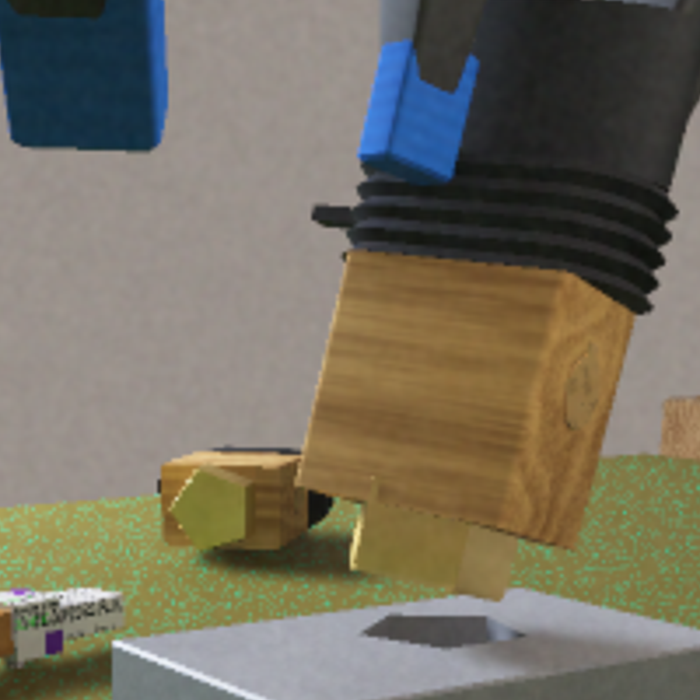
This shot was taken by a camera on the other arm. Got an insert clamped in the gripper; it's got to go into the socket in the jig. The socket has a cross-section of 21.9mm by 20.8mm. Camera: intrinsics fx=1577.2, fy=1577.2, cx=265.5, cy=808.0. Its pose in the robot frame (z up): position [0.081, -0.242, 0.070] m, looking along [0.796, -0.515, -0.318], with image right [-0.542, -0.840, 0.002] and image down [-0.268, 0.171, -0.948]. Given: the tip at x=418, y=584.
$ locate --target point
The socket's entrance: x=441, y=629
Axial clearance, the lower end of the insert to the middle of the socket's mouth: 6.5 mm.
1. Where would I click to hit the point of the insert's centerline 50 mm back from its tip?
x=515, y=186
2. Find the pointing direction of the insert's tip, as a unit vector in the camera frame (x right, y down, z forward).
[-0.22, 0.96, 0.17]
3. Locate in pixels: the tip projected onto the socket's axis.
x=443, y=580
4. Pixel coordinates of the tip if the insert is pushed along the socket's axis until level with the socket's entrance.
x=416, y=633
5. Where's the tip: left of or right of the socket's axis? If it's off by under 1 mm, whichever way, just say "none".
left
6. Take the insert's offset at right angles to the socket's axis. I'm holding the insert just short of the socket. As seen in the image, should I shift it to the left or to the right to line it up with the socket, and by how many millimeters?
To the right, 3.2 mm
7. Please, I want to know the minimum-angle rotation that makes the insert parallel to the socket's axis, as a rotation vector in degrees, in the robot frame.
[-15, 0, 0]
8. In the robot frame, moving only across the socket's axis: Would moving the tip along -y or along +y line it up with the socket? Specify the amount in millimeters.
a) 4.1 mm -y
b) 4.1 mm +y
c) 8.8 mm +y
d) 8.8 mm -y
a
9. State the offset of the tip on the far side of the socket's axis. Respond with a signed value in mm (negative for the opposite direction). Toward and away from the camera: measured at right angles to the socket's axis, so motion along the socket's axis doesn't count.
-2.6
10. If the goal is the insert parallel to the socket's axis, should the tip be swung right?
yes
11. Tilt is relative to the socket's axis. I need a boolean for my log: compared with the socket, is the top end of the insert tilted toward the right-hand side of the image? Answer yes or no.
yes
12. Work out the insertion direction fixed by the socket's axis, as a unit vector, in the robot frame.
[0.00, 0.00, -1.00]
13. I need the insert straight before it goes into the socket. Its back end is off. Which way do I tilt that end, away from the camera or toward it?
Toward the camera.
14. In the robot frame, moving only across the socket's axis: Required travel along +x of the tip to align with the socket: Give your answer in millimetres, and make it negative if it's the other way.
0.0
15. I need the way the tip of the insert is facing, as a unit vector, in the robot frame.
[0.00, 0.27, -0.96]
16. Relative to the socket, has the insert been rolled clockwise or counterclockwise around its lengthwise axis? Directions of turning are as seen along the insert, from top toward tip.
counterclockwise
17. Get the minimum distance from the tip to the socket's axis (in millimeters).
4.1 mm
